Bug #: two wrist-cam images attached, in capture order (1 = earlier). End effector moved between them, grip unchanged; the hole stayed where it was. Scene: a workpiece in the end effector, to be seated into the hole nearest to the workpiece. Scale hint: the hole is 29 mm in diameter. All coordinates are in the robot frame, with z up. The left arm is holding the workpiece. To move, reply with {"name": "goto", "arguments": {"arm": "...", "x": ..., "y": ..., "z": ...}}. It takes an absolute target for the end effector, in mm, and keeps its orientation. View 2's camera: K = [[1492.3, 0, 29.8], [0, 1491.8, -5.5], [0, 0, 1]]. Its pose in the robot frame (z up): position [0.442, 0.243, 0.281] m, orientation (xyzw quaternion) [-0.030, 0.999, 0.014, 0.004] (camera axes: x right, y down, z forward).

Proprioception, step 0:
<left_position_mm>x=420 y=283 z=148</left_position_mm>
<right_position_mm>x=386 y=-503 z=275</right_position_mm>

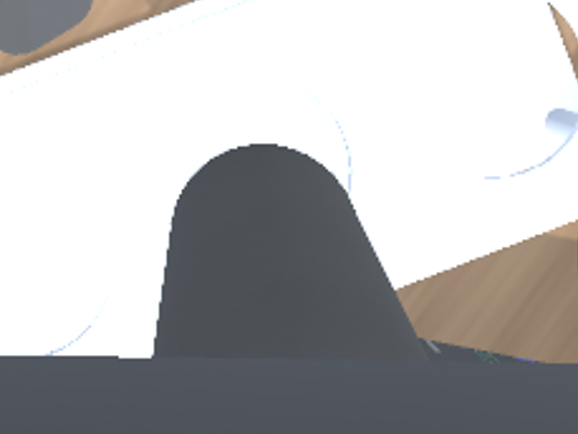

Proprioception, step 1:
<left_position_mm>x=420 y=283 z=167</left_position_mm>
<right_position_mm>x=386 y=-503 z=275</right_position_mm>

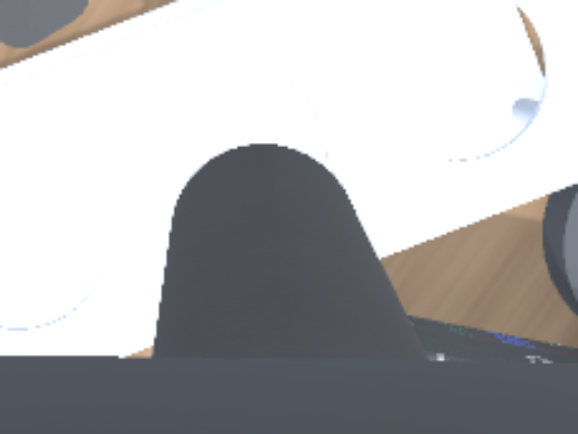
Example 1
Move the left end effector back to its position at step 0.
{"name": "goto", "arguments": {"arm": "left", "x": 420, "y": 283, "z": 148}}
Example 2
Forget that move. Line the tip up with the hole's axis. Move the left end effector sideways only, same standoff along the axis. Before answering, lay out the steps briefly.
Now at x=420 y=283 z=167
Move by x=0 y=-7 z=0
x: 420 + 0 = 420
y: 283 - 7 = 276
z: 167 + 0 = 167
Final answer: {"name": "goto", "arguments": {"arm": "left", "x": 420, "y": 276, "z": 167}}
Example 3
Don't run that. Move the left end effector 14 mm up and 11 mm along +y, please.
{"name": "goto", "arguments": {"arm": "left", "x": 420, "y": 294, "z": 181}}
